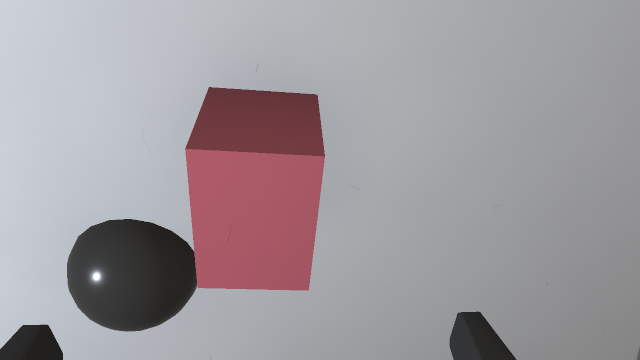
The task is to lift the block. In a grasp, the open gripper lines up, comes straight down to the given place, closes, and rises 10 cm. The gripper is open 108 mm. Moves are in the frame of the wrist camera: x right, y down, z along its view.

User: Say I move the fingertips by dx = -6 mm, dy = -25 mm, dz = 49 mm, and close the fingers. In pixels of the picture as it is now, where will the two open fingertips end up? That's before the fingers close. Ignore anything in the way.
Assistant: (117, 225) and (399, 220)

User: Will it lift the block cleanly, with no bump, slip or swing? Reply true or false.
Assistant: true

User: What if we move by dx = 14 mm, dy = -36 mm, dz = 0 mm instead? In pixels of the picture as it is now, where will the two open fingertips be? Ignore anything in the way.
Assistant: (107, 204) and (502, 198)

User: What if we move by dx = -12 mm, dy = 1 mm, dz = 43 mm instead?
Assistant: (94, 299) and (387, 291)

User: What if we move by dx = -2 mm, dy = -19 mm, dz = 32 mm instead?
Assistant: (106, 250) and (420, 244)

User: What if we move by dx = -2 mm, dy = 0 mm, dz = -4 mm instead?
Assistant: (40, 345) and (452, 332)

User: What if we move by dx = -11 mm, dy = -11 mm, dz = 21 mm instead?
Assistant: (61, 279) and (400, 271)

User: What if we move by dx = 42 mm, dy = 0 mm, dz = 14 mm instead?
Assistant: (225, 322) and (573, 311)
